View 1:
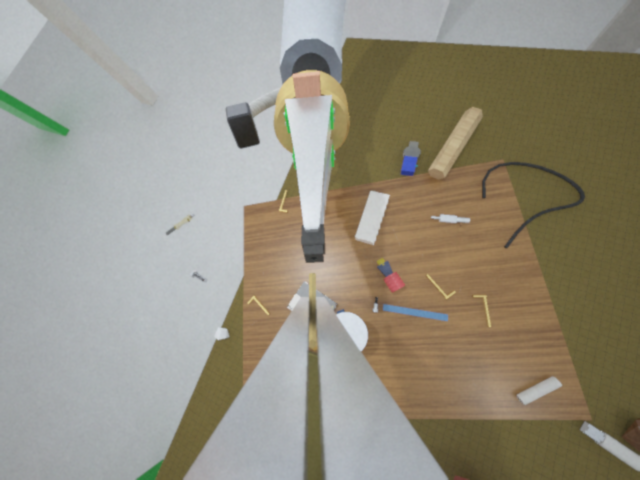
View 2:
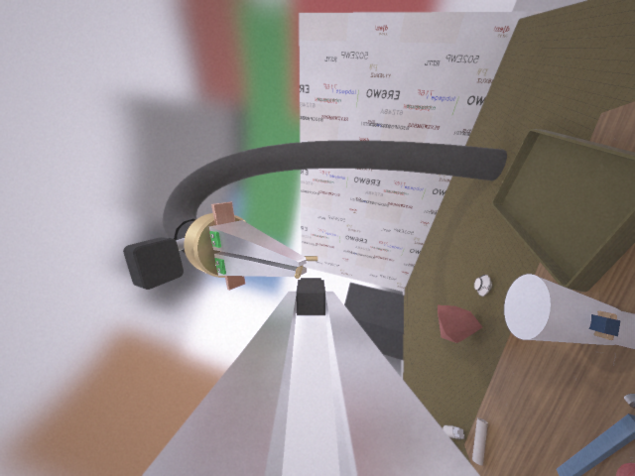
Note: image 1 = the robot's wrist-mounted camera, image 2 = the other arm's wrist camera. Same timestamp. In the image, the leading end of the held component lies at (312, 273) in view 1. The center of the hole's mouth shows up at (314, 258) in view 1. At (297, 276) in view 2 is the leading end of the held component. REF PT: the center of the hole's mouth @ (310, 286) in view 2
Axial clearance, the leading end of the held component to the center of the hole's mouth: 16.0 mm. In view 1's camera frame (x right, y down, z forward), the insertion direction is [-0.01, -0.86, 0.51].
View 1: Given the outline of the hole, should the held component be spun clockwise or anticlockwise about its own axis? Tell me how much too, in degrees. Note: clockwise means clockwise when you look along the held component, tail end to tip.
Can't tell exactly from this view: probably between 22° clockwise and 13° anticlockwise. I'd look again from closer, or from another side.

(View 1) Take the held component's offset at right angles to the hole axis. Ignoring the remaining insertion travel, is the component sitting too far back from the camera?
No.

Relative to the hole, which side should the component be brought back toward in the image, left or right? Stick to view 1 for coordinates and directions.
Right

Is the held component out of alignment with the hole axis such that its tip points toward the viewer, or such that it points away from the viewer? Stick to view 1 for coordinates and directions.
Toward

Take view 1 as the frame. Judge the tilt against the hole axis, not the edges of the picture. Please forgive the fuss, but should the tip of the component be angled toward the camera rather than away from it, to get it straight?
No

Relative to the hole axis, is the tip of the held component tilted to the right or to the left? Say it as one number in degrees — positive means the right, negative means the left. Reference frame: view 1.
0
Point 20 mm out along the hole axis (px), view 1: (314, 285)
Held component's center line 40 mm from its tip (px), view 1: (312, 342)
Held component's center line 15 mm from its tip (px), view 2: (299, 269)
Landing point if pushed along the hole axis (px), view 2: (295, 285)
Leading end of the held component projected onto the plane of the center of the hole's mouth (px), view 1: (312, 251)
